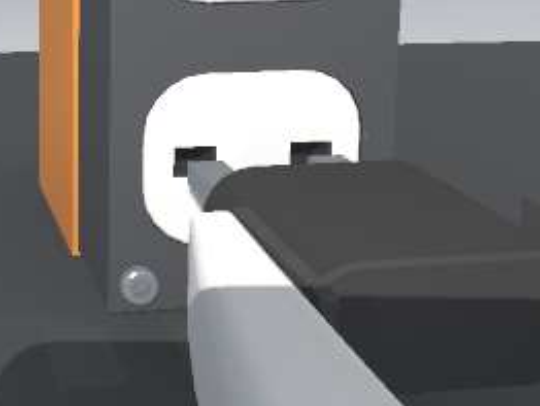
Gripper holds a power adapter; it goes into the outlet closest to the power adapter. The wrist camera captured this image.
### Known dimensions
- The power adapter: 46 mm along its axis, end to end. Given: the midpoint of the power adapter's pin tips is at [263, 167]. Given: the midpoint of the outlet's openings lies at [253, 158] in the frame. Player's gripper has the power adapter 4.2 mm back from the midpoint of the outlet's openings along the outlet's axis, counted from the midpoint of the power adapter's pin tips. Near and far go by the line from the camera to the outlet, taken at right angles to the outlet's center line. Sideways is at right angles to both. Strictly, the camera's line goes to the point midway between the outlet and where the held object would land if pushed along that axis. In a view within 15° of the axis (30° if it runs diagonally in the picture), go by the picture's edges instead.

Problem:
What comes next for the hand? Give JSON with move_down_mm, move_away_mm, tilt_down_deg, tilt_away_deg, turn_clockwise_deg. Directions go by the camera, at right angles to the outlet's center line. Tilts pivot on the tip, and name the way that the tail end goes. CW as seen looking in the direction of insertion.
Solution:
{"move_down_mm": 0.0, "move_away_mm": 0.2, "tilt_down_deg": 0, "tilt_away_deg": 0, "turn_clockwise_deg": 0}
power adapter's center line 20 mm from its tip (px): [327, 221]
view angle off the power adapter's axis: 35 degrees
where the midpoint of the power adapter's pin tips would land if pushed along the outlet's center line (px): [252, 158]
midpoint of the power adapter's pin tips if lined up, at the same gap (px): [264, 168]
